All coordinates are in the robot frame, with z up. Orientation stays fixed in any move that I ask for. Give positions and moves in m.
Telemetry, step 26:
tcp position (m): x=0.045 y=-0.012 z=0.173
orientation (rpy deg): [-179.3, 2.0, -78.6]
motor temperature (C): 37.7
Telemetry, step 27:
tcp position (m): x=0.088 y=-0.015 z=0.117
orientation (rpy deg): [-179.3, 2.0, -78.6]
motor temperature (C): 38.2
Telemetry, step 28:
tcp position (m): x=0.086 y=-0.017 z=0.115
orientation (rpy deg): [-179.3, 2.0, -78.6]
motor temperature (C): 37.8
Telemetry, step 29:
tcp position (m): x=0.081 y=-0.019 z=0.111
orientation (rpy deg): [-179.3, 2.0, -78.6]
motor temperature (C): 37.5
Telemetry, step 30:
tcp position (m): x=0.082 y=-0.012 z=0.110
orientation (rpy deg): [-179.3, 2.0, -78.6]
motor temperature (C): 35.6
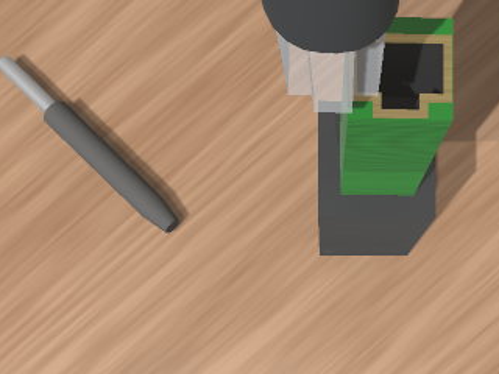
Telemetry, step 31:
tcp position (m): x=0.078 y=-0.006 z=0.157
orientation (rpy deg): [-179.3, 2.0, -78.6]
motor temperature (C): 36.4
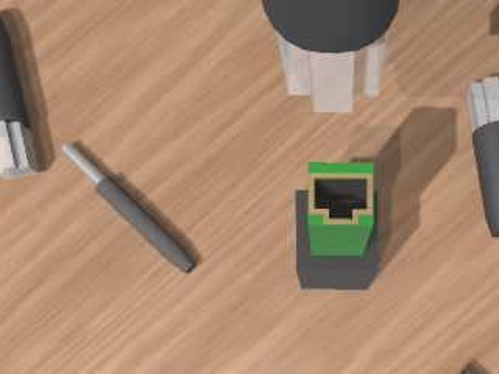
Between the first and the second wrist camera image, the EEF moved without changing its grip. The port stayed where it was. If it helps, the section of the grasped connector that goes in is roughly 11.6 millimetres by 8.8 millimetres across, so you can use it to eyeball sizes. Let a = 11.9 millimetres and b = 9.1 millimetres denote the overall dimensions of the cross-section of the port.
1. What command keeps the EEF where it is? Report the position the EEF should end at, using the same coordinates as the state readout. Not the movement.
x=0.078 y=-0.006 z=0.157

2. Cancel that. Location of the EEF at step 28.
x=0.086 y=-0.017 z=0.115
